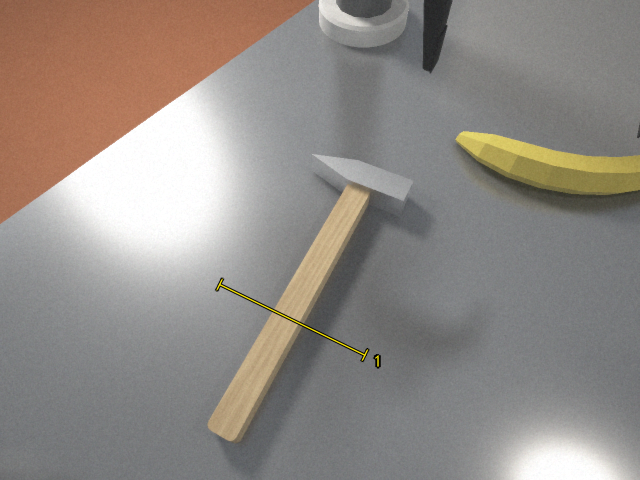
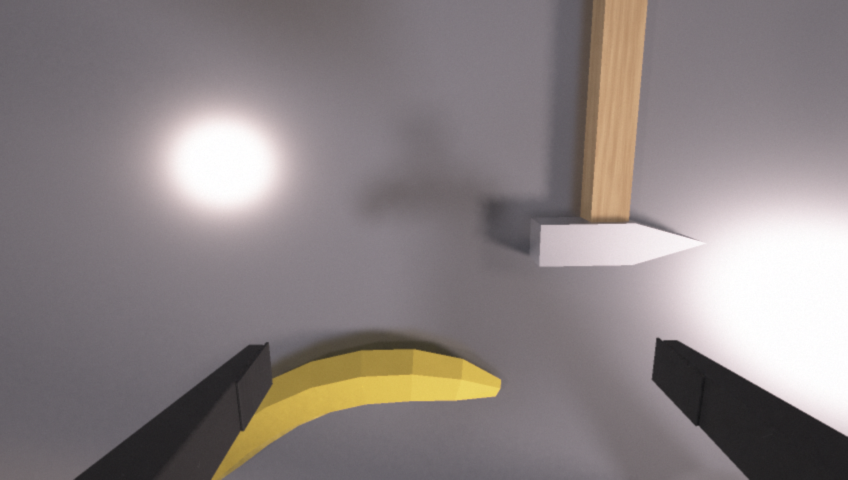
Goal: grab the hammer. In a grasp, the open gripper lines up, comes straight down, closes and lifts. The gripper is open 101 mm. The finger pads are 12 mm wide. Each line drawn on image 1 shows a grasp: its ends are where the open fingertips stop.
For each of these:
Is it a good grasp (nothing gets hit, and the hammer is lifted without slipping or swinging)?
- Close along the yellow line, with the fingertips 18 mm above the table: No
